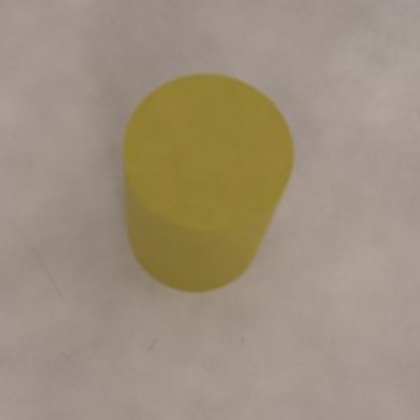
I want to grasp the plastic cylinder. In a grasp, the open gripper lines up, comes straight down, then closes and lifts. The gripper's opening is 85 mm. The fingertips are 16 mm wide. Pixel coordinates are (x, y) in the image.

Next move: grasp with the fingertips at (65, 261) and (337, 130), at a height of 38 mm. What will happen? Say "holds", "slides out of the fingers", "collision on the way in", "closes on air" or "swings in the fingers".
holds
